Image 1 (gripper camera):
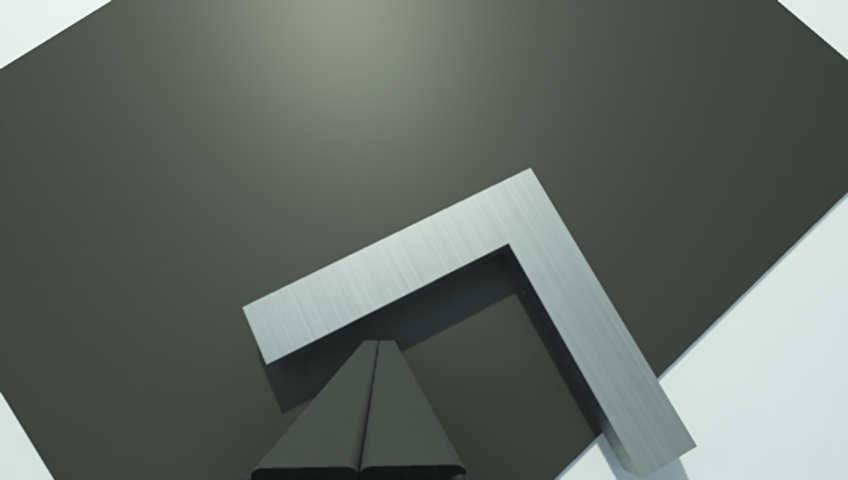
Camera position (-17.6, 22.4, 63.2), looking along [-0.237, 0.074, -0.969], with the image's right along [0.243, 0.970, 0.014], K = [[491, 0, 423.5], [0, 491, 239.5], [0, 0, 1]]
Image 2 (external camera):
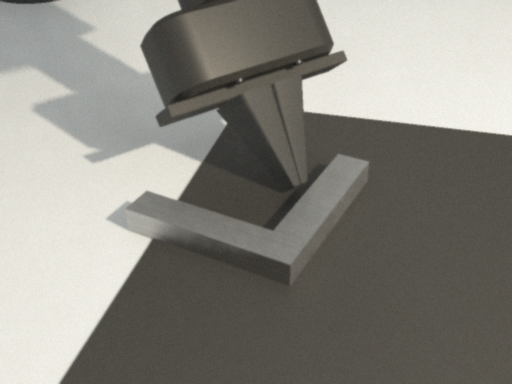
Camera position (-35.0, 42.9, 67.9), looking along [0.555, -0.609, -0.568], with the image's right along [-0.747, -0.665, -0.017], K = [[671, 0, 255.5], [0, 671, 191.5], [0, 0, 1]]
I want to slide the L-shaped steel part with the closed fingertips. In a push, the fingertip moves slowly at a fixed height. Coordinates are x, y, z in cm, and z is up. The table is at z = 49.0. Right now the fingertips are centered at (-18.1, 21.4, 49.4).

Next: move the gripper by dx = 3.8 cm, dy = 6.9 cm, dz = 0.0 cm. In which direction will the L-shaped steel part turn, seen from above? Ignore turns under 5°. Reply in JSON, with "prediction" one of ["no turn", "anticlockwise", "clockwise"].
{"prediction": "anticlockwise"}

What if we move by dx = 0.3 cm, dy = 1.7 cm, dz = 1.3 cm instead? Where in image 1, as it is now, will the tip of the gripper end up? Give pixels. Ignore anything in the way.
(444, 347)
